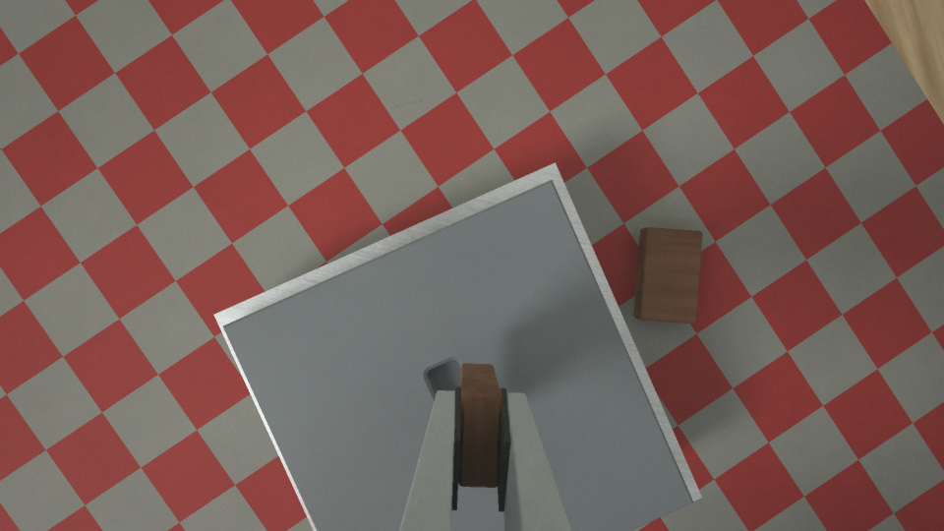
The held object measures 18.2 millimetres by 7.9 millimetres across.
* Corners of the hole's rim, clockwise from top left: (424, 372), (456, 358), (485, 424), (454, 438)
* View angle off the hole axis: 14°
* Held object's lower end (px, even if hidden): (476, 400)
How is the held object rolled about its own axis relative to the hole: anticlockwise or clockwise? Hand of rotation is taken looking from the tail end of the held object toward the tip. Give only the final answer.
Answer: Clockwise
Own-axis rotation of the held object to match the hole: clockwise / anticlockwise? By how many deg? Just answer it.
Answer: 26° anticlockwise
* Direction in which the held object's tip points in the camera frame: [-0.02, -0.02, 1.00]
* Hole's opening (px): (455, 398)
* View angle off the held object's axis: 15°
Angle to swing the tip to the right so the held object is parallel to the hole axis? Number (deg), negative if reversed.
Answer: 0
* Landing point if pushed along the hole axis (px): (475, 388)
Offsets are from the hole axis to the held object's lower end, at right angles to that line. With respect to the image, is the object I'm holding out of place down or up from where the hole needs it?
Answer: up
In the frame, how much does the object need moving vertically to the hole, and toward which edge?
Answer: 3 mm, toward the bottom edge
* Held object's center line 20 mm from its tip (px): (478, 425)
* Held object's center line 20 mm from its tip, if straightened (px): (478, 425)
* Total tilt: 0°
